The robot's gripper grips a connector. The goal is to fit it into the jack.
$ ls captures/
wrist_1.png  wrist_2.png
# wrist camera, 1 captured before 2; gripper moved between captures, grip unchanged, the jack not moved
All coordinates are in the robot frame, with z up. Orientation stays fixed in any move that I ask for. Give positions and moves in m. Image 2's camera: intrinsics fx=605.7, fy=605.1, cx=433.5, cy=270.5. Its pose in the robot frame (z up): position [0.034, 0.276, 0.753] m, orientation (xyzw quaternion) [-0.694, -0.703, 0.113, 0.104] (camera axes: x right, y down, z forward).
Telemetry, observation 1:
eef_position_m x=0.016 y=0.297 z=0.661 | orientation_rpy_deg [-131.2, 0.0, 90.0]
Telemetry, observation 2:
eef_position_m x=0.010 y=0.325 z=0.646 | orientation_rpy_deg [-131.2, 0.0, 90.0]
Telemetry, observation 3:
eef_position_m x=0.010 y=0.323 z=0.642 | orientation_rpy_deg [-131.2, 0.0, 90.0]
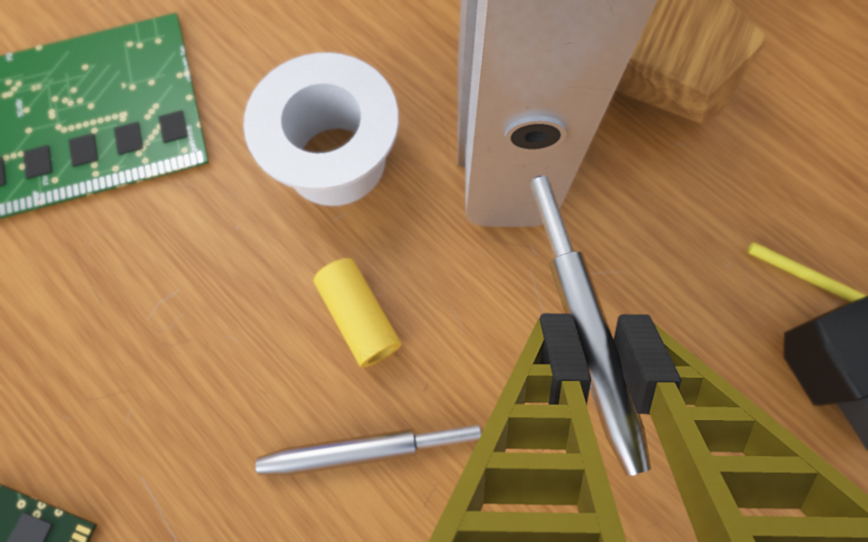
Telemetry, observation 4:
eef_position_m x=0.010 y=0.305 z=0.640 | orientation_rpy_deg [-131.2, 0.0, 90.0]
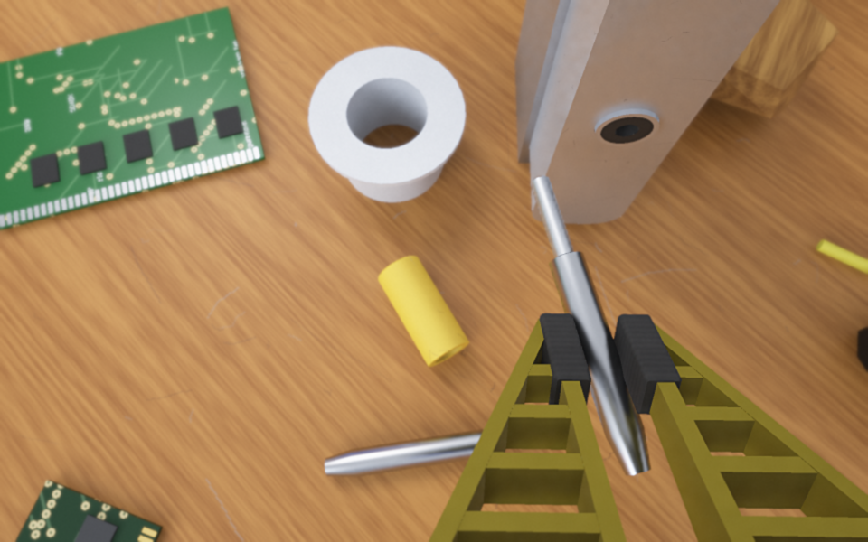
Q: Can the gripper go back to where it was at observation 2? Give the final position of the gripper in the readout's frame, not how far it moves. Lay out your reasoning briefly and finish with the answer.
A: Now at x=0.010 y=0.305 z=0.640
Move by x=0.000 y=0.020 z=0.006
x: 0.010 + 0.000 = 0.010
y: 0.305 + 0.020 = 0.325
z: 0.640 + 0.006 = 0.646
Answer: x=0.010 y=0.325 z=0.646
